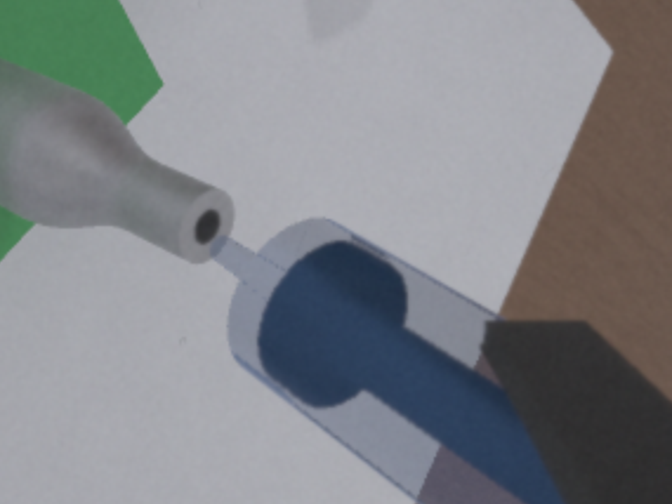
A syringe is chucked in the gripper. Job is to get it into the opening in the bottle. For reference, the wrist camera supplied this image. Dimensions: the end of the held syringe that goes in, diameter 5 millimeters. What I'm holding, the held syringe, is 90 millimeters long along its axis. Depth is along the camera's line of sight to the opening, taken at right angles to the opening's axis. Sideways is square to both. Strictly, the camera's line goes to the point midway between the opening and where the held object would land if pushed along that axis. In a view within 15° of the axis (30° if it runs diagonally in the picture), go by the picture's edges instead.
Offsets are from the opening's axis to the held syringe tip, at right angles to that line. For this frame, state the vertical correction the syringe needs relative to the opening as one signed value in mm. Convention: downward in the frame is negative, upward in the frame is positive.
+2.0 mm
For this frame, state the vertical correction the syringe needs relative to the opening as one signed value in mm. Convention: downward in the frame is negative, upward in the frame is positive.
+2.0 mm
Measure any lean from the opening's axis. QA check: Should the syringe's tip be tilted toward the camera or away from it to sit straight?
The tip should be tilted 5° toward the camera.
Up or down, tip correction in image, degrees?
Down 6°
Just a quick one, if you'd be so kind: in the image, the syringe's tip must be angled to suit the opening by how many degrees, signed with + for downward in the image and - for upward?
+6°
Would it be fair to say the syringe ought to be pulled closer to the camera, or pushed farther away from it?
pushed
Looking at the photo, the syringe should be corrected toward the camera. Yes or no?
No
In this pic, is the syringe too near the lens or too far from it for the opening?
Too near
